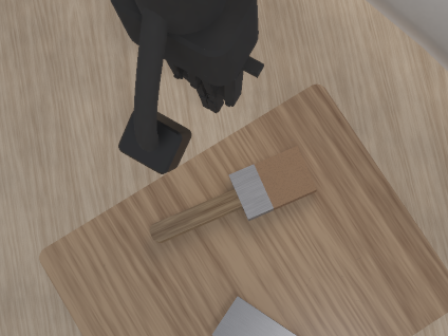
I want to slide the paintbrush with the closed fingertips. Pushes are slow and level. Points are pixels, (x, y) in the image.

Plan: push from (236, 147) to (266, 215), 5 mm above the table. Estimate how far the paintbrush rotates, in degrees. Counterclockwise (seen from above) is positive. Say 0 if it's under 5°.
-35
